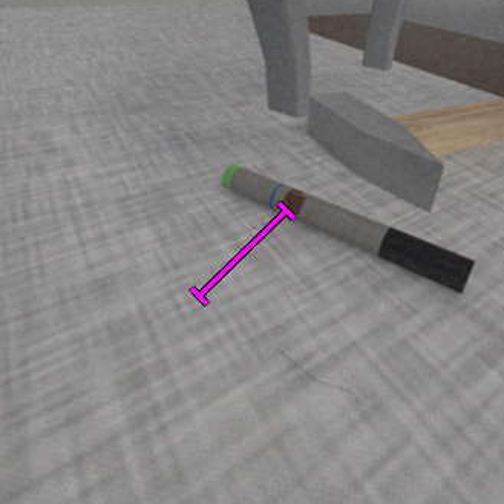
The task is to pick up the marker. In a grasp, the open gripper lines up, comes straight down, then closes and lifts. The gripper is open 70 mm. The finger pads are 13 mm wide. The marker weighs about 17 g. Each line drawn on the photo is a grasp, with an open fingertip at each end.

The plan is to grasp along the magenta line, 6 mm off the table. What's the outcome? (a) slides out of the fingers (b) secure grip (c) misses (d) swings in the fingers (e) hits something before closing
e
